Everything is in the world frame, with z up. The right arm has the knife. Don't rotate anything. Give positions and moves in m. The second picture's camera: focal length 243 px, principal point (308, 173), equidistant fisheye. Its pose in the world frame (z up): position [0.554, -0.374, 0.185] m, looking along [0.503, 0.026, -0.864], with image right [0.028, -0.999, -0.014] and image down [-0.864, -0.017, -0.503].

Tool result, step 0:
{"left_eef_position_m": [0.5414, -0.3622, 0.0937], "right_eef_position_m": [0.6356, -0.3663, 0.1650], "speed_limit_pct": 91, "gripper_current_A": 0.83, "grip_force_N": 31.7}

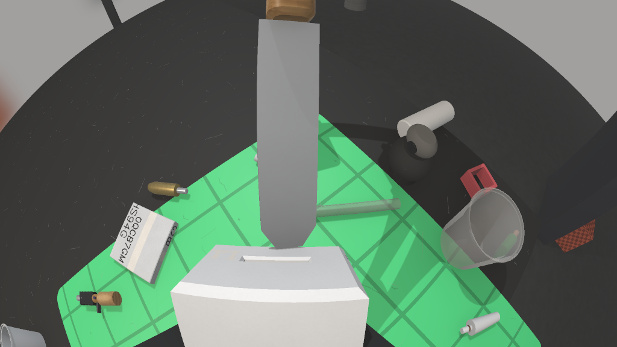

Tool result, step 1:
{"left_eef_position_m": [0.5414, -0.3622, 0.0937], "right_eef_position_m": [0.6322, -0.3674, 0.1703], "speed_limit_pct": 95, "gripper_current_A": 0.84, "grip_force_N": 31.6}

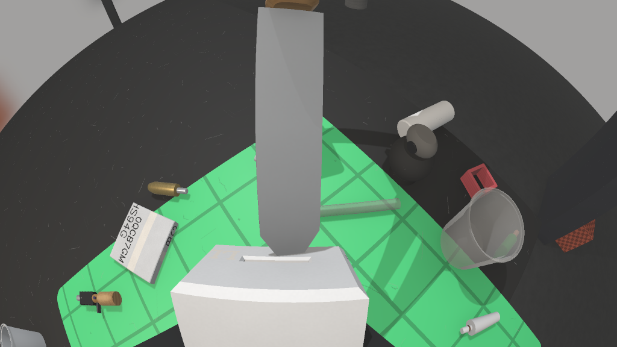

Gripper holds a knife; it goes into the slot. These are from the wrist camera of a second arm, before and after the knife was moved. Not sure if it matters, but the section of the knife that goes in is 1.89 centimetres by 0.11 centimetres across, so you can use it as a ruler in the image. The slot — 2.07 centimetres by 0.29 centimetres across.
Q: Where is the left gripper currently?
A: [0.5414, -0.3622, 0.0937]

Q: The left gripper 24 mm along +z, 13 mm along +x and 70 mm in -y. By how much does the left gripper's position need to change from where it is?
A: [0.0130, -0.0700, 0.0240]

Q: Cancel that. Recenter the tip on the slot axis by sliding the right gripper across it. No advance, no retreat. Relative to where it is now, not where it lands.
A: [-0.0023, 0.0043, 0.0035]

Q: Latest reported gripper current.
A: 0.84 A
